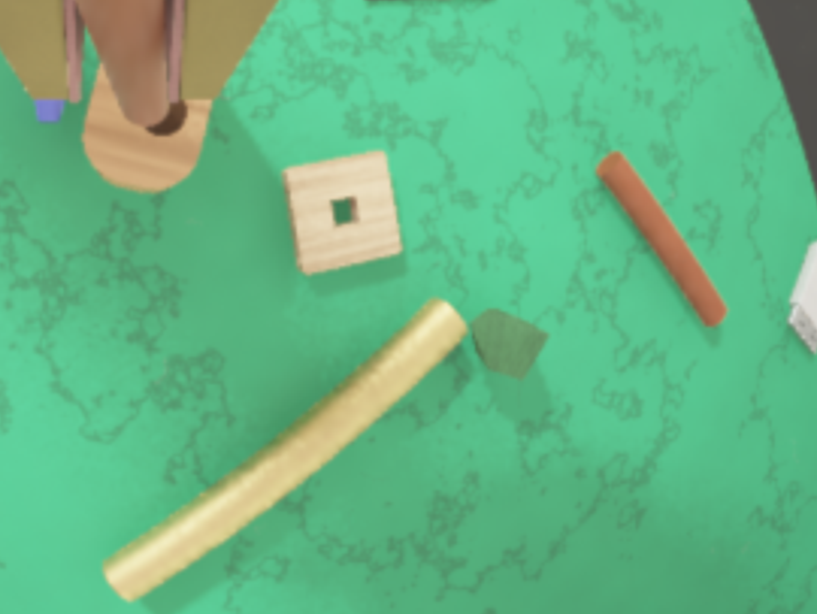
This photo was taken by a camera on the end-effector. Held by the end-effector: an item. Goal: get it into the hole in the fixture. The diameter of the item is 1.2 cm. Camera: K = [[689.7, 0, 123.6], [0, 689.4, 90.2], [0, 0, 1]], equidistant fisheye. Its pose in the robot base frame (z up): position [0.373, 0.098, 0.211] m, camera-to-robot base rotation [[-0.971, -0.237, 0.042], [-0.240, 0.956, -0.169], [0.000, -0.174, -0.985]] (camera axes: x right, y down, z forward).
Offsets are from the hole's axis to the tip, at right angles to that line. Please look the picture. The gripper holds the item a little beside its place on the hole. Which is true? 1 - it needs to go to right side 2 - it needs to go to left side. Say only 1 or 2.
1
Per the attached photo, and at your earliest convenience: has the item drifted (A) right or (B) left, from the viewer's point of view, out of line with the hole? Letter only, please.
B
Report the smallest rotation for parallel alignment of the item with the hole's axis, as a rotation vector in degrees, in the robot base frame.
[-2, -5, 0]
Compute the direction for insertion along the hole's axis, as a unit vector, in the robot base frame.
[0.00, 0.00, -1.00]
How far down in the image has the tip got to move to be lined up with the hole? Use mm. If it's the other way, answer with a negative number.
1
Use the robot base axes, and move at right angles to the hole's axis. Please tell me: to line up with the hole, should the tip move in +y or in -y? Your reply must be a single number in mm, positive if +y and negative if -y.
0
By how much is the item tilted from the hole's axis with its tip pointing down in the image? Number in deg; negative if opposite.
3
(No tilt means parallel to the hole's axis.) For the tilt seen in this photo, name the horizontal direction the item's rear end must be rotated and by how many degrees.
Right, 4°
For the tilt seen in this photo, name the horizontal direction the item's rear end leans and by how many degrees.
Left, 4°
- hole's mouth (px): (162, 112)
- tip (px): (144, 101)
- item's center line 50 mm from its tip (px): (130, 40)
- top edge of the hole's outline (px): (162, 87)
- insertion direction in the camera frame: [0.00, 0.17, 0.98]
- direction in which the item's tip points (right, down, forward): [0.08, 0.22, 0.97]
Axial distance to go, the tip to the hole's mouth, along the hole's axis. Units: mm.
Hard to tell from nearly end-on: probably 5 to 23 mm. A look from the side would settle it.
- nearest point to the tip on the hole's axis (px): (165, 106)
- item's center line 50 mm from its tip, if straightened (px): (153, 54)
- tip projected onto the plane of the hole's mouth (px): (143, 107)
